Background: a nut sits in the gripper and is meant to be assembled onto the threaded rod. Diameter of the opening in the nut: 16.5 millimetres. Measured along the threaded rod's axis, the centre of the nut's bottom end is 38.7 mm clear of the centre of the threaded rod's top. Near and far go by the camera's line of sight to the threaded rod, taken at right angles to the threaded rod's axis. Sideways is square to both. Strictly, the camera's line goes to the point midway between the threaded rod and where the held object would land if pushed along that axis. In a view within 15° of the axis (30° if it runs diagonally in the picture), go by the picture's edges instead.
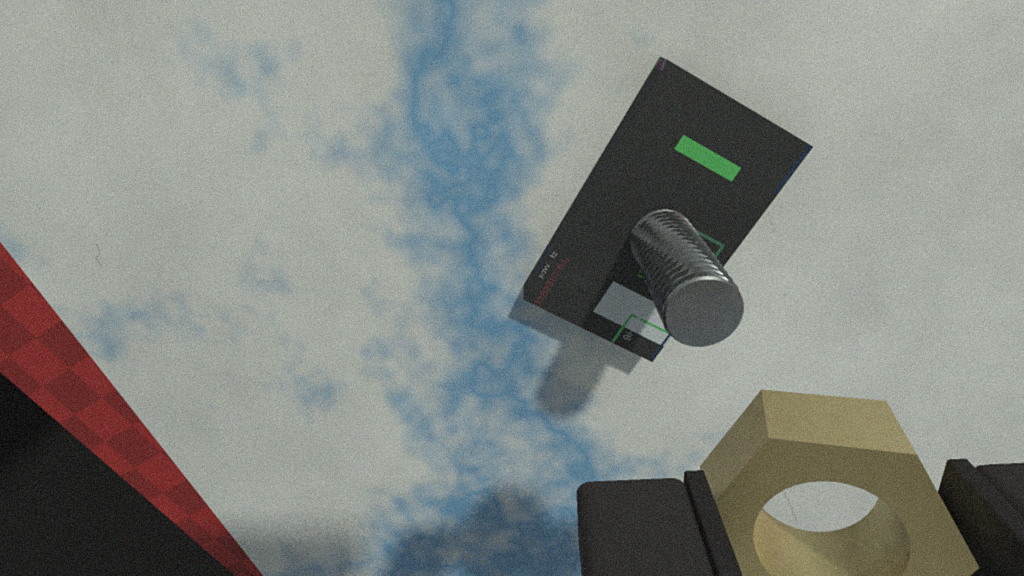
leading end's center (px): [812, 479]
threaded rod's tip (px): [703, 313]
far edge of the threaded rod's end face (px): [720, 341]
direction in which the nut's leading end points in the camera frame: [0.31, -0.27, 0.91]
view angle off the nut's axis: 32.1°
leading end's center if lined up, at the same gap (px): [779, 449]
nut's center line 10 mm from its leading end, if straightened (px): [847, 537]
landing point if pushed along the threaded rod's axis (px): [728, 337]
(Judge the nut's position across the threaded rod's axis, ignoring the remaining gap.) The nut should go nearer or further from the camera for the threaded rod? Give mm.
Nearer, 7 mm.
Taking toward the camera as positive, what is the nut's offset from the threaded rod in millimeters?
-7 mm
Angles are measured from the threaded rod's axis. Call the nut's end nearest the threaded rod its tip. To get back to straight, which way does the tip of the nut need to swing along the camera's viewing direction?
Toward the camera
